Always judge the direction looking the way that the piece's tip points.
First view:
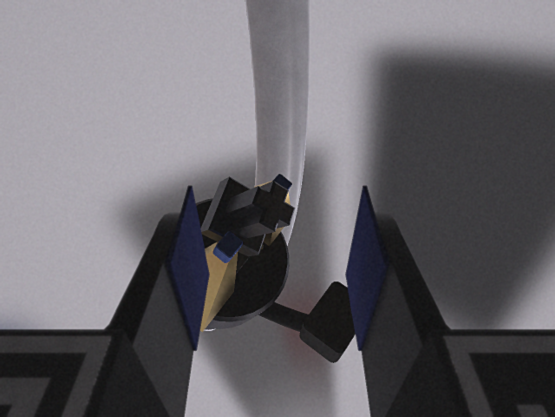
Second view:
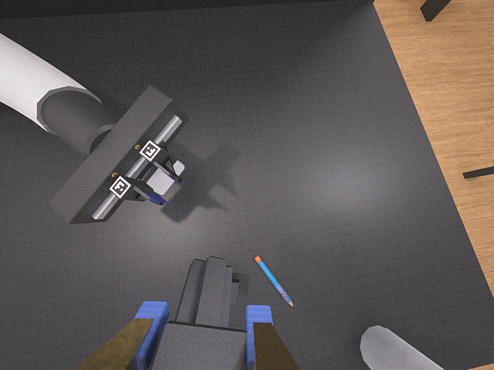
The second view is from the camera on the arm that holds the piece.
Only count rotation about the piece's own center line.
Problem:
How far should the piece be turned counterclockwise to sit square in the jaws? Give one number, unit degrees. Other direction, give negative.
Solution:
20
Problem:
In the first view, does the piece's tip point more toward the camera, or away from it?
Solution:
Toward
